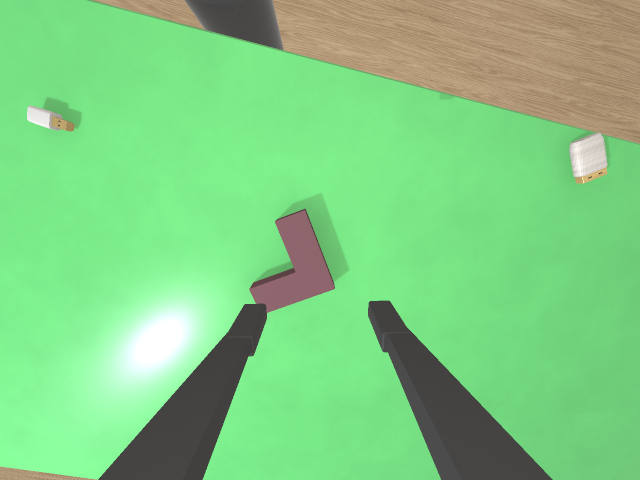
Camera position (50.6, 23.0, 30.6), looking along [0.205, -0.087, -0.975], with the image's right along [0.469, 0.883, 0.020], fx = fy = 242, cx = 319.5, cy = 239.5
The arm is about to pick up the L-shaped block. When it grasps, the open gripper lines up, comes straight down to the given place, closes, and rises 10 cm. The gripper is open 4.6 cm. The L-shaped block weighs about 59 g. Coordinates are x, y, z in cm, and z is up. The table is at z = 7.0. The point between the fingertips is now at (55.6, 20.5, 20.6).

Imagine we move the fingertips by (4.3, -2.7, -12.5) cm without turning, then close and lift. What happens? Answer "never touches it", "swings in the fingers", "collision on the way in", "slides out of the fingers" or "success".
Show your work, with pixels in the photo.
Open fingertips: (289, 293) and (335, 292)
Their height above the table: 1.1 cm
Way in: a finger hits the L-shaped block at (287, 292).
Answer: collision on the way in
